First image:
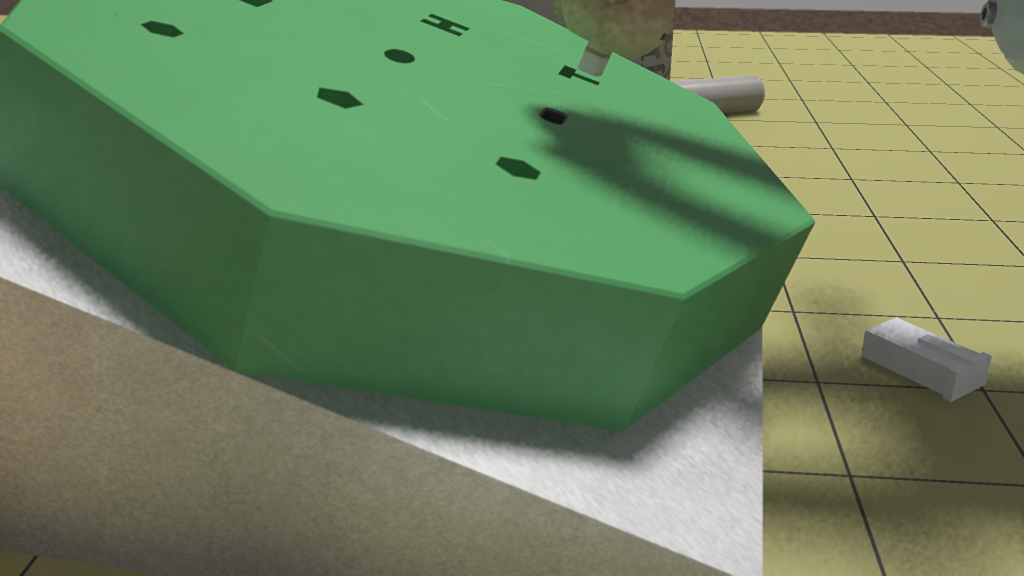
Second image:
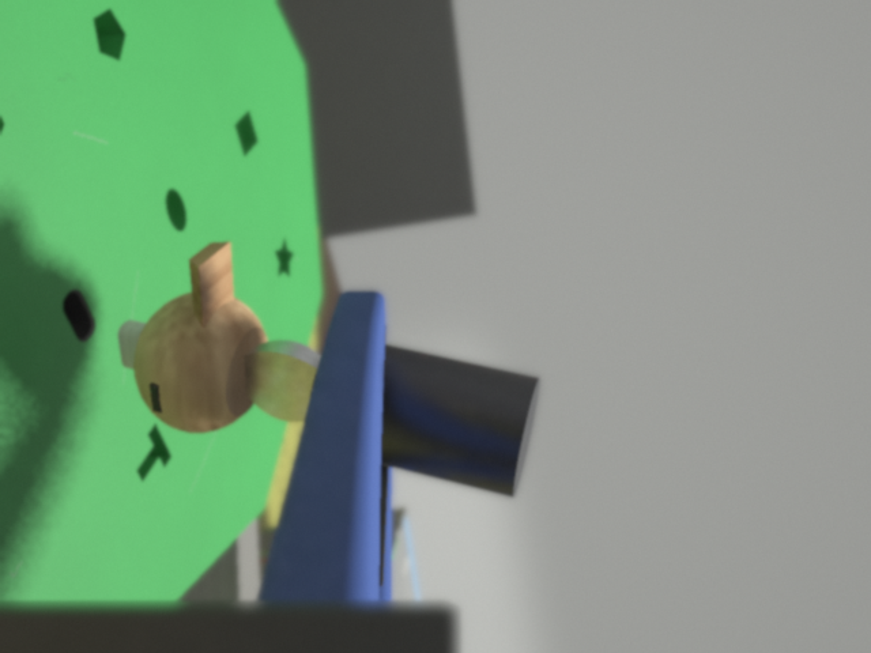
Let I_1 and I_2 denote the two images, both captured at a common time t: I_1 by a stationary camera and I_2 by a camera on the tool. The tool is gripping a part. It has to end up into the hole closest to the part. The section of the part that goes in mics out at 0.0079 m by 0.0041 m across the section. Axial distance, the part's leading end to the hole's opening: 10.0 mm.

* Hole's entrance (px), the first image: (553,115)
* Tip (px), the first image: (589,72)
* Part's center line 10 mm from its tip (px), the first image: (610,23)
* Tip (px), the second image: (127,343)
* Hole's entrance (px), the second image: (79,315)
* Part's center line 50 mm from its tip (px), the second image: (435,416)
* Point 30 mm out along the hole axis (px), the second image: (248,323)
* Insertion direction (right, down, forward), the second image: [-0.96, -0.04, 0.27]
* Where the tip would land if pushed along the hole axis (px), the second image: (72,340)
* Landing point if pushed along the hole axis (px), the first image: (572,119)
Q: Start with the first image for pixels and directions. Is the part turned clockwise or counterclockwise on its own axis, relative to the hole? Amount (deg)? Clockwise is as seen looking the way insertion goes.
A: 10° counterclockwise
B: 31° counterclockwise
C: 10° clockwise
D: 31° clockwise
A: C
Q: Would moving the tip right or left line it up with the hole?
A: Left
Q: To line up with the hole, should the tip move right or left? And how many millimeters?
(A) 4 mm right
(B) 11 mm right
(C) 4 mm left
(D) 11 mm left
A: C
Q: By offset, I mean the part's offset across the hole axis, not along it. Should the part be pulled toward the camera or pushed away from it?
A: pulled
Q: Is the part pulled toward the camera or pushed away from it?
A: pushed
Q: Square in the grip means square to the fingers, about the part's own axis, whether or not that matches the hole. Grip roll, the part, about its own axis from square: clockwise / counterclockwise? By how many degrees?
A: Clockwise, 15°
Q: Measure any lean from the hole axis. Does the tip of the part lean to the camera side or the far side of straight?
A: It leans to the camera side, by 9°.
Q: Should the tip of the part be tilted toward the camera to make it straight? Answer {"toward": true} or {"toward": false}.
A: {"toward": false}
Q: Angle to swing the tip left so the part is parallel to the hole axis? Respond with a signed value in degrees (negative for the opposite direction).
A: -4
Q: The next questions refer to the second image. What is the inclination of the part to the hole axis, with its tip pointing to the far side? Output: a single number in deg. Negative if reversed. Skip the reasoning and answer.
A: -4
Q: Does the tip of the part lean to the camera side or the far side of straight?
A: It leans to the camera side, by 4°.
